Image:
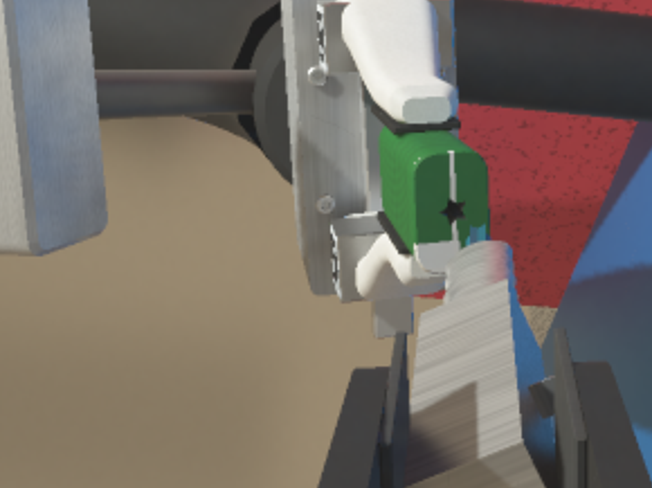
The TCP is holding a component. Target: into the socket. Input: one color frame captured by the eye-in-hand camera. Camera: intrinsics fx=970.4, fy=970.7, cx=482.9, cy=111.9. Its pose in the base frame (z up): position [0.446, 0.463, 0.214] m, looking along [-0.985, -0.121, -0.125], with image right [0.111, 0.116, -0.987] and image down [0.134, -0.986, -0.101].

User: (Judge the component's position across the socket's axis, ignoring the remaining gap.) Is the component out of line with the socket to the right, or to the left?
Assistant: right
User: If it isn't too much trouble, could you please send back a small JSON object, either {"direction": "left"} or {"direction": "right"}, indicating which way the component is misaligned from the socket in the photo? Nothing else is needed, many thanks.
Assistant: {"direction": "right"}
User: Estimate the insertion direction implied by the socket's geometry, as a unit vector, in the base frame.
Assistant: [-0.99, 0.00, 0.15]
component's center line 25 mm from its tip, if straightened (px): (520,279)
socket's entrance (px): (454,211)
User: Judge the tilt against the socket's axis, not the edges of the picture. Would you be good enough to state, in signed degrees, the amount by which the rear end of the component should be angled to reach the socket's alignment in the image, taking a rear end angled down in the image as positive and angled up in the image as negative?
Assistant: -5°
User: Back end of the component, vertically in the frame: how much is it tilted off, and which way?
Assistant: 5°, down
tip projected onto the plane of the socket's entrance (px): (465,220)
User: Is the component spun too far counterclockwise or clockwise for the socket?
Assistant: Counterclockwise
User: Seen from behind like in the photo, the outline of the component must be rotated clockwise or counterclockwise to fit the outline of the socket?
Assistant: clockwise
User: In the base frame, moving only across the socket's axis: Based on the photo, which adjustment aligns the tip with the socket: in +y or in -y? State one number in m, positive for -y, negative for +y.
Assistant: -0.0017
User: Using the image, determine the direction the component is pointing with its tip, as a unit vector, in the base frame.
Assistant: [-0.99, 0.12, -0.08]
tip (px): (478,234)
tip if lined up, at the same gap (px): (466,224)
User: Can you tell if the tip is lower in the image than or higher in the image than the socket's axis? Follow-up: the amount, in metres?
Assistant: 0.0019 m lower
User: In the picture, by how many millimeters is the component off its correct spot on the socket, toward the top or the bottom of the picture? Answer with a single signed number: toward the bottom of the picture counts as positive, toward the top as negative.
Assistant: +1.9 mm
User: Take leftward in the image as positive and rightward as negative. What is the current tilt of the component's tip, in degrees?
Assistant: -14°
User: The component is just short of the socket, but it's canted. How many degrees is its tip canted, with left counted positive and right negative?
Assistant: -14°
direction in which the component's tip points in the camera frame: [-0.01, -0.25, 0.97]
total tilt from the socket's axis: 15°
